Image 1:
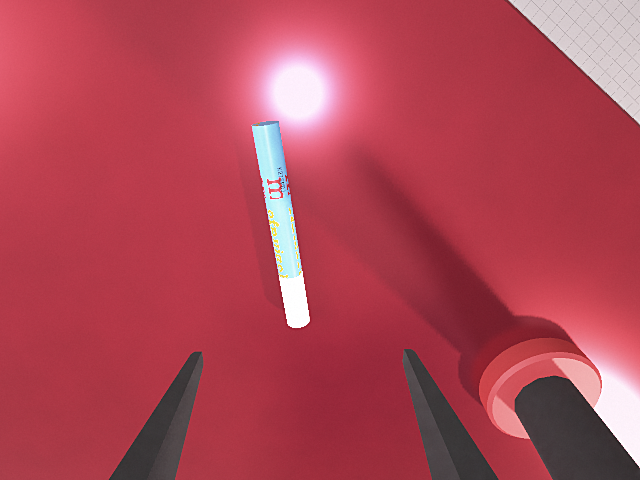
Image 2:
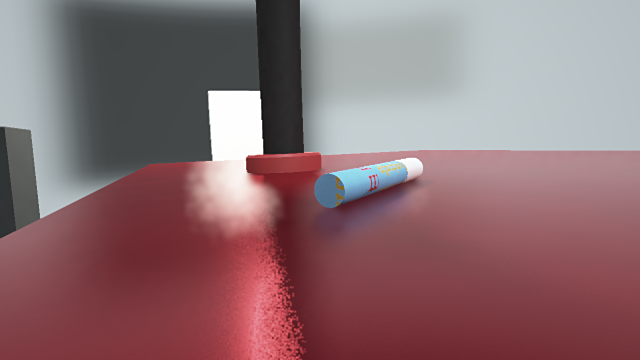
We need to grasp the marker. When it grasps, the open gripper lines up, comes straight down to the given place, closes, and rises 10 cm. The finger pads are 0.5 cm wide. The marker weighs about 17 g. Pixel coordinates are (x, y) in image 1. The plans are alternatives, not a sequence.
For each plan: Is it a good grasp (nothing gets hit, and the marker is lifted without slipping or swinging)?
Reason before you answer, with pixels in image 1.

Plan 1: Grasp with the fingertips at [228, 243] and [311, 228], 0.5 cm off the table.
Way in: clear.
The fingers overlap it by 1.1 cm from their tips.
Width at the pads: 1.5 cm
Once gripped, the pads press on it head-on.
Weight: about 17 g
Center of mass: [283, 233], 0.1 cm horizontally from the middle of where it's gripped
The pads can hold that.
Answer: Yes.

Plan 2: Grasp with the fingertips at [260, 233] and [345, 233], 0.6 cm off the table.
Way in: clear.
The fingers overlap it by 1.0 cm from their tips.
Width at the pads: 1.5 cm
Once gripped, the pads press on it about 5° from head-on.
Weight: about 17 g
Center of mass: [283, 233], 0.1 cm horizontally from the middle of where it's gripped
The pads can hold that.
Answer: Yes.

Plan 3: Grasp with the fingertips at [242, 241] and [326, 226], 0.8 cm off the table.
Way in: clear.
The fingers overlap it by 0.8 cm from their tips.
Width at the pads: 1.5 cm
Once gripped, the pads press on it about 5° from head-on.
Weight: about 17 g
Center of mass: [283, 233], 0.1 cm horizontally from the middle of where it's gripped
The pads can hold that.
Answer: Yes.
